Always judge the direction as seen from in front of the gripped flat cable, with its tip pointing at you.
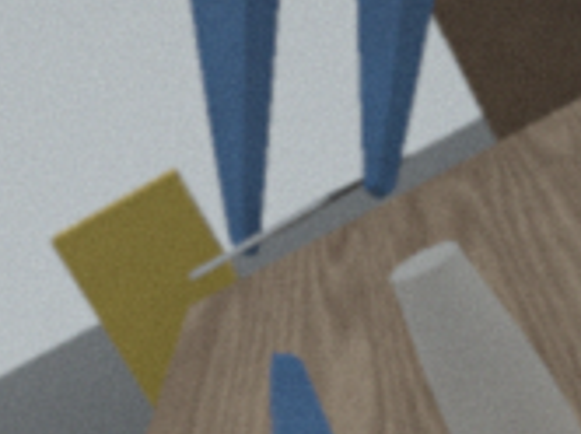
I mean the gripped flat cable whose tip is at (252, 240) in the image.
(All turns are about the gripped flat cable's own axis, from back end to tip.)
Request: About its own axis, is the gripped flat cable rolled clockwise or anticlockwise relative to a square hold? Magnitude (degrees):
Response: 5 degrees anticlockwise
